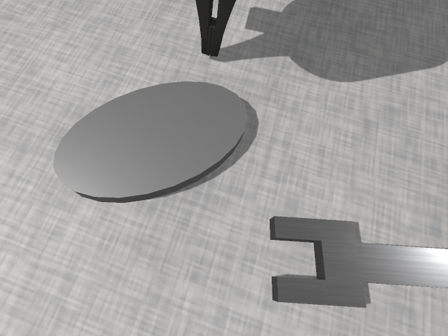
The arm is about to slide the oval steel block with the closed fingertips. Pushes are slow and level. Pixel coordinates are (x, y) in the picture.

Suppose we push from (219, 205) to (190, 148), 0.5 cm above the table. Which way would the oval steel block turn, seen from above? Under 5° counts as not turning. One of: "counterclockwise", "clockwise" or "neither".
counterclockwise
